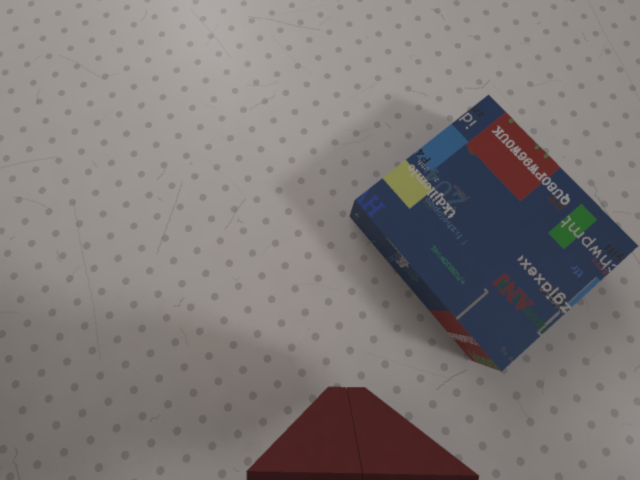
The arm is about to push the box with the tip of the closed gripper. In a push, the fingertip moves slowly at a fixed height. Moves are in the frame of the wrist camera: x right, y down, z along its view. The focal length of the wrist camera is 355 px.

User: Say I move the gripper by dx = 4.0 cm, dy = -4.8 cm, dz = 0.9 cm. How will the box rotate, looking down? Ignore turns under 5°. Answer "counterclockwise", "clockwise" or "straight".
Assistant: straight

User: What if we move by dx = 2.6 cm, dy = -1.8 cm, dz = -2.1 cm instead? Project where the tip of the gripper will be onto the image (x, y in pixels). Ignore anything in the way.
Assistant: (440, 376)

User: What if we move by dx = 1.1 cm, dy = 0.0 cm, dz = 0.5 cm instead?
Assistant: (374, 397)

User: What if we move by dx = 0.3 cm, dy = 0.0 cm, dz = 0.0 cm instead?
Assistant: (355, 403)
